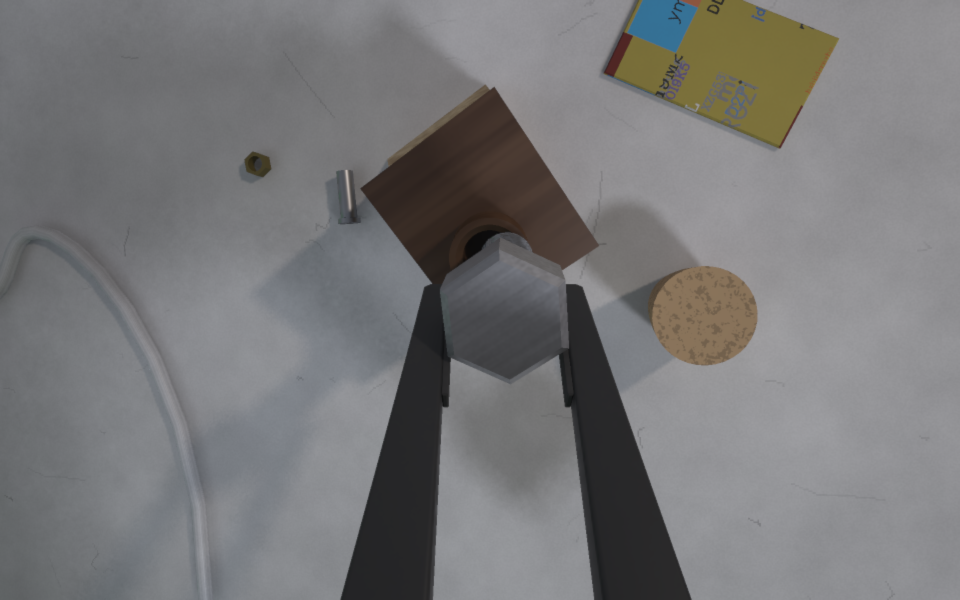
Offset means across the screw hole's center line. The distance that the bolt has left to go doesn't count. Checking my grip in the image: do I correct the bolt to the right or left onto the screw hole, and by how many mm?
Left, 5.2 mm
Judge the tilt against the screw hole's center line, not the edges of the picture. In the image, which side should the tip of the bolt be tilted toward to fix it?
Left
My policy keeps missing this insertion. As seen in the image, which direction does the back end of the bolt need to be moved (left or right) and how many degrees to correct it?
Right, 2 degrees
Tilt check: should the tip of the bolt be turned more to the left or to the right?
left
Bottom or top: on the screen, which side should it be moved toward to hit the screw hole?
bottom
